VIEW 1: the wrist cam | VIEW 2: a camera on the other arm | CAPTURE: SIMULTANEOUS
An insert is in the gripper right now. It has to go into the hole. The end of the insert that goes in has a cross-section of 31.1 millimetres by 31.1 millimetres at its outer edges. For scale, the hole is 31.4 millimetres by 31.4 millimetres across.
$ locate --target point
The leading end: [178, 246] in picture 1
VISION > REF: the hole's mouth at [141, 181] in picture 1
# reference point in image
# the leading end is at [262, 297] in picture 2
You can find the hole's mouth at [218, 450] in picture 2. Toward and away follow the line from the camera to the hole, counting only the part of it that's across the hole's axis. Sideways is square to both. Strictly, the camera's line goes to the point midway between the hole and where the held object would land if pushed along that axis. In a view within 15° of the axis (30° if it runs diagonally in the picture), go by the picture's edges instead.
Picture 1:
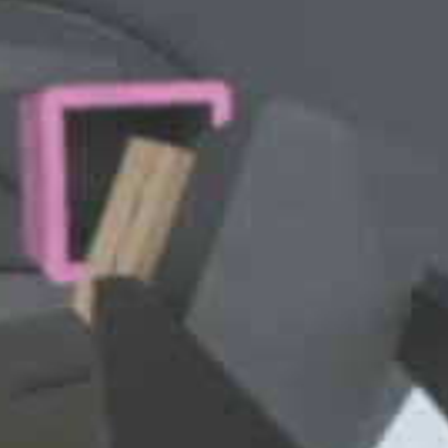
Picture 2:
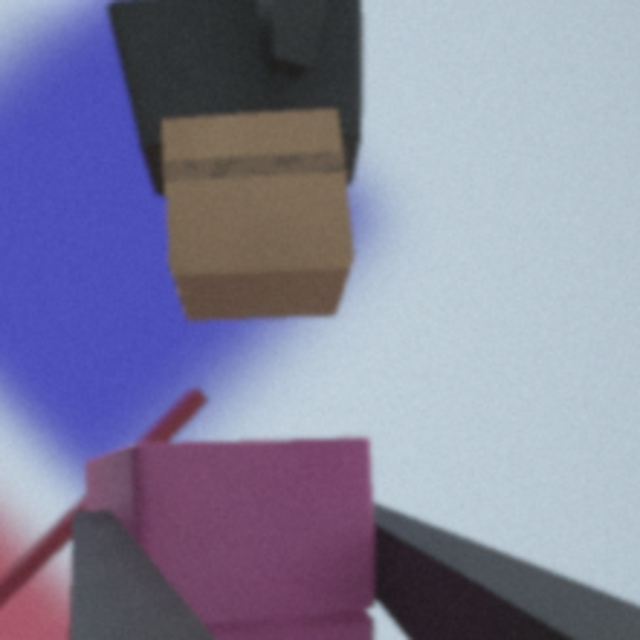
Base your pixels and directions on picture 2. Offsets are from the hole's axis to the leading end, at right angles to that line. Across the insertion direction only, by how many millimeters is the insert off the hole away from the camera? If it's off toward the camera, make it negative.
+4.3 mm

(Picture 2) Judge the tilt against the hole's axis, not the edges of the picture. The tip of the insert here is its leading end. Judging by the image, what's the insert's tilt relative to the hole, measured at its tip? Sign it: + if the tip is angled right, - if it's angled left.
-2.3°

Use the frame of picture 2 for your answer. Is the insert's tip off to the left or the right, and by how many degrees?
The left, 2.3°

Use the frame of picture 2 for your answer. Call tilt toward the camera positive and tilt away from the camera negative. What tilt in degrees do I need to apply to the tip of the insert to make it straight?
-2.7°

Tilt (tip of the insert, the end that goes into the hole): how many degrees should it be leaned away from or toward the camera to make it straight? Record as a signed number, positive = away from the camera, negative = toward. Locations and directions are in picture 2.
2.7°

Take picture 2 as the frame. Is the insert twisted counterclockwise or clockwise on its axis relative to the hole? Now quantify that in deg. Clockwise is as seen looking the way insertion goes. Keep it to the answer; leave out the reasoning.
clockwise, 21.7°

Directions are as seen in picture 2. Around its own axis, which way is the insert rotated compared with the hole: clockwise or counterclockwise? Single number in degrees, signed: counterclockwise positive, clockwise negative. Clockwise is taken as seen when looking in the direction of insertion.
-21.7

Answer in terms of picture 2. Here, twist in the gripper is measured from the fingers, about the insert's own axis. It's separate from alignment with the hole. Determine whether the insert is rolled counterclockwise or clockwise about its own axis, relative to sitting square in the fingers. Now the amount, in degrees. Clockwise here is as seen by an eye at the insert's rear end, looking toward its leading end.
clockwise, 21.7°
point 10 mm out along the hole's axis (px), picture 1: [152, 183]
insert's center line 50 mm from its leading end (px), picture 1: [284, 307]
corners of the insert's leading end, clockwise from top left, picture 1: [132, 142], [276, 194], [220, 345], [75, 298]
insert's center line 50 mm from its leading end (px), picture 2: [241, 58]
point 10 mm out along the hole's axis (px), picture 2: [215, 392]
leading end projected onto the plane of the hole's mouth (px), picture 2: [272, 449]
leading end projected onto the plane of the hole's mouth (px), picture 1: [144, 232]

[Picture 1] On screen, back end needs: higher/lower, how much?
Higher, 3.1°

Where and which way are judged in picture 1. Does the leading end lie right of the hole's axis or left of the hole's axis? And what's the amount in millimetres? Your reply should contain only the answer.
right, 0.9 mm
